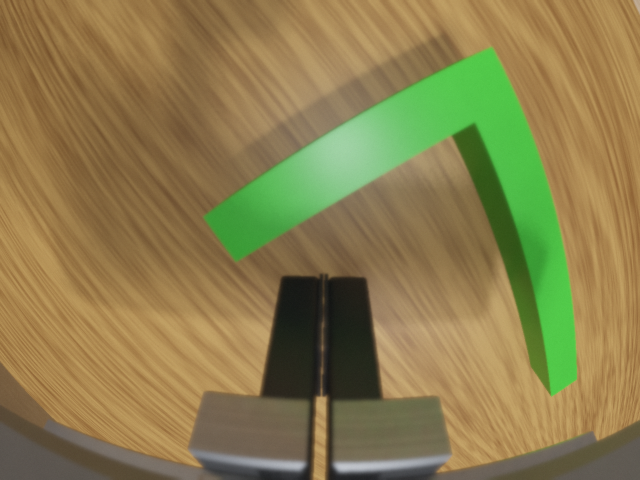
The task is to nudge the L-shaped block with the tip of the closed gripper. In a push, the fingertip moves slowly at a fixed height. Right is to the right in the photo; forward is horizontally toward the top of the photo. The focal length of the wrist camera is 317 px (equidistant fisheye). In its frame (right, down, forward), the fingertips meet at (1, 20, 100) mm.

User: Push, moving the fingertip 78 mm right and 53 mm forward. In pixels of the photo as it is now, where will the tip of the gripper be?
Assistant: (560, 149)

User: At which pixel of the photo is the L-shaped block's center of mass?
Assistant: (482, 232)

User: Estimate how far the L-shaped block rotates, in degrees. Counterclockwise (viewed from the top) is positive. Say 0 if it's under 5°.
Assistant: -24

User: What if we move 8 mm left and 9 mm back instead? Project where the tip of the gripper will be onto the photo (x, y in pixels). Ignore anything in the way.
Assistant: (300, 325)

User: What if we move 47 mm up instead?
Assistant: (320, 424)

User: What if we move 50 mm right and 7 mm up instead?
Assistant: (477, 309)

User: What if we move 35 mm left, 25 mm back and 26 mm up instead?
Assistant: (208, 405)
